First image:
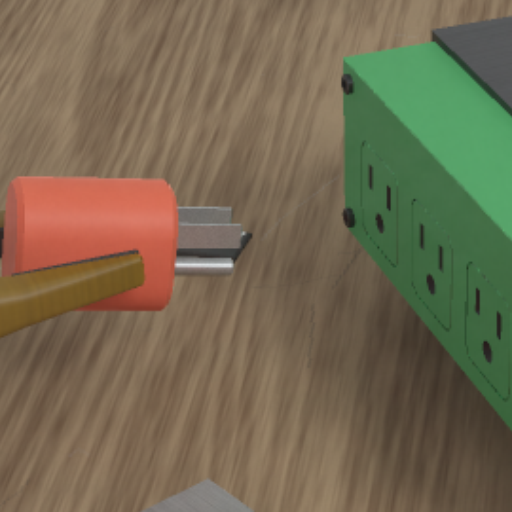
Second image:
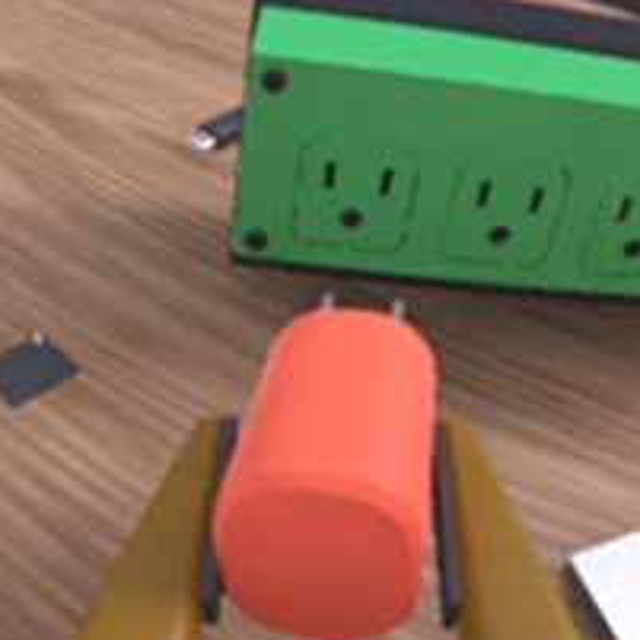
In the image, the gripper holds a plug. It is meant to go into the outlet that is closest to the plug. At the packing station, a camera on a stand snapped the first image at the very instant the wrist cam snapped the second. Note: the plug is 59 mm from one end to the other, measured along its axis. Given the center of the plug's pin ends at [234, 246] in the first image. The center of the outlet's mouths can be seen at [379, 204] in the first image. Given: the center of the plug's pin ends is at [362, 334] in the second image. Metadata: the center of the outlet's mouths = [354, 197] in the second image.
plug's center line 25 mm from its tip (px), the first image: [140, 244]
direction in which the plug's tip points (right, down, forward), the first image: [0.95, 0.03, 0.32]
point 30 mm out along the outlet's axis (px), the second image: [355, 281]
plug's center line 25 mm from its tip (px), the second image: [346, 417]
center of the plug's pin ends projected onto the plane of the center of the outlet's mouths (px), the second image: [359, 209]
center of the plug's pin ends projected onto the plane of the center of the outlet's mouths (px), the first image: [381, 216]
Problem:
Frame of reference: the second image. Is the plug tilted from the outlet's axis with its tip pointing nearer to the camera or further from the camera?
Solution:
further
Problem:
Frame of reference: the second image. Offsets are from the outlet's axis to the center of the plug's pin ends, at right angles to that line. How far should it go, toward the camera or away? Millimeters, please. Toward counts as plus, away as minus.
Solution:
+3.1 mm
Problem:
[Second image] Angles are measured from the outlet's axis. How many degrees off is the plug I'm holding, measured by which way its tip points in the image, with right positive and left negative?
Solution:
6°
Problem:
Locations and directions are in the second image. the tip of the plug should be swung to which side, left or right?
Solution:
left
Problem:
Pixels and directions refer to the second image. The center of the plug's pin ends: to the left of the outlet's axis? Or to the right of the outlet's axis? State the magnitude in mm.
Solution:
1.1 mm right
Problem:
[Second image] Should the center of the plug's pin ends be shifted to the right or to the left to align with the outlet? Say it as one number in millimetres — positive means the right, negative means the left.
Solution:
-1.1
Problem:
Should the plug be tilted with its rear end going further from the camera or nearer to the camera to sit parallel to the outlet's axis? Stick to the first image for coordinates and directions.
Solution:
nearer
